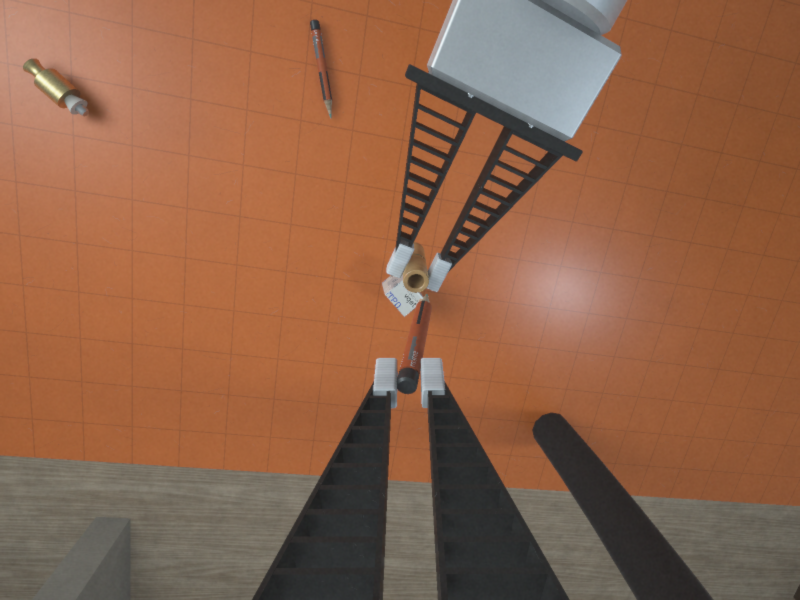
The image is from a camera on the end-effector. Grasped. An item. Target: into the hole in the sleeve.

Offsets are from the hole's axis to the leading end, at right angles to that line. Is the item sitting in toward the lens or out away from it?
out

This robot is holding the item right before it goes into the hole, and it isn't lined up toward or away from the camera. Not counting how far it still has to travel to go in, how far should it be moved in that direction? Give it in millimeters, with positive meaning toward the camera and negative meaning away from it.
+7.3 mm

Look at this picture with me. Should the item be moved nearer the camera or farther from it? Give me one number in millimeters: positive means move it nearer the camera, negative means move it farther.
+7.3 mm

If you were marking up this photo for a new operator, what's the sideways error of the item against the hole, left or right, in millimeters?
Right, 5.5 mm

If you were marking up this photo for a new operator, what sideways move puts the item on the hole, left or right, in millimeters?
Left, 5.5 mm

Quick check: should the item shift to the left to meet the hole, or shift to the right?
It should shift to the left.

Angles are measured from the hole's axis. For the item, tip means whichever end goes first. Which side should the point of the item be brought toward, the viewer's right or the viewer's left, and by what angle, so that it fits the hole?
The viewer's left, 9°

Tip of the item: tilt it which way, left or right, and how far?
9° to the left

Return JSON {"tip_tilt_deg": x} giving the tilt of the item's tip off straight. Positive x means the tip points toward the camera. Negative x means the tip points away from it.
{"tip_tilt_deg": -4}
